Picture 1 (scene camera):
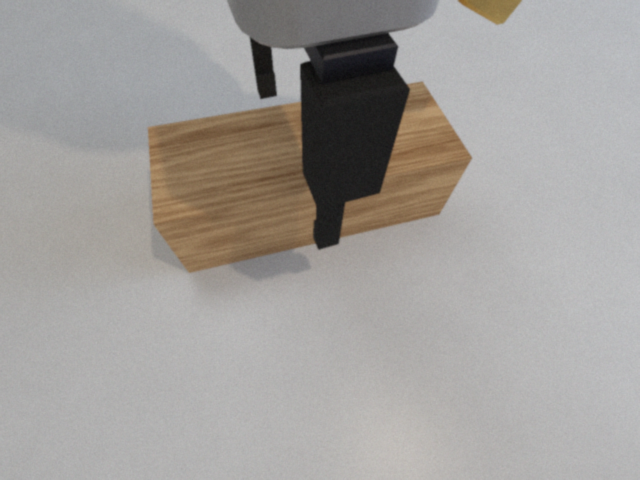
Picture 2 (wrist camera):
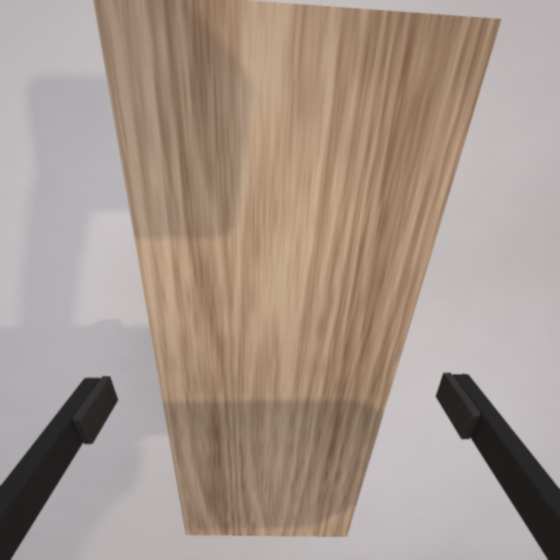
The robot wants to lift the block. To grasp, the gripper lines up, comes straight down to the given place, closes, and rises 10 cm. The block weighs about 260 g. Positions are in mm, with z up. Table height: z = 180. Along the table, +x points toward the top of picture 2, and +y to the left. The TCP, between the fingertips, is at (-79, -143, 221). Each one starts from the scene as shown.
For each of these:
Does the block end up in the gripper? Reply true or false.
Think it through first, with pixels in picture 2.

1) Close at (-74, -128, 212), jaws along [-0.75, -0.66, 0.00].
Open fingertips: (97, 246) and (322, 427)
Their height above the table: 32 mm
Way in: a finger hits the block at (345, 472).
Answer: false

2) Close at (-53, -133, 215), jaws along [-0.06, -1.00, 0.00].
Open fingertips: (66, 292) and (411, 307)
Their height above the table: 35 mm
Way in: clear.
The fingers overlap it by 15 mm from their tips.
Width at the pads: 59 mm
Once gripped, the pads press on it head-on.
Weight: about 260 g
Center of mass: (276, 328), 16 mm horizontally from the middle of where it's gripped
The pads can hold that.
Answer: true

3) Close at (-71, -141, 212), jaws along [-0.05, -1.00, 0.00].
Open fingertips: (117, 341) and (423, 351)
Their height above the table: 32 mm
Way in: clear.
The fingers overlap it by 17 mm from their tips.
Width at the pads: 58 mm
Once gripped, the pads press on it head-on.
Weight: about 260 g
Center of mass: (276, 328), 2 mm horizontally from the middle of where it's gripped
The pads can hold that.
Answer: true

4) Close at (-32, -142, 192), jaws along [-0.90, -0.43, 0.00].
Open fingertips: (190, 29) and (327, 318)
Their height above the table: 12 mm
Way in: a finger hits the block at (368, 397).
Answer: false

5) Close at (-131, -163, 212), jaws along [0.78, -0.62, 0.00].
Open fingertips: (259, 516) and (422, 398)
Their height above the table: 32 mm
Way in: clear.
The fingers overlap it by 17 mm from their tips.
They meet a corner or a slope.
That's too steep for friction to hold.
Answer: false

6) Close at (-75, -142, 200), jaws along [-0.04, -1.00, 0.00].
Open fingertips: (138, 328) and (407, 336)
Their height above the table: 20 mm
Way in: clear.
The fingers overlap it by 29 mm from their tips.
Width at the pads: 58 mm
Once gripped, the pads press on it head-on.
Weight: about 260 g
Center of mass: (276, 328), 5 mm horizontally from the middle of where it's gripped
The pads can hold that.
Answer: true
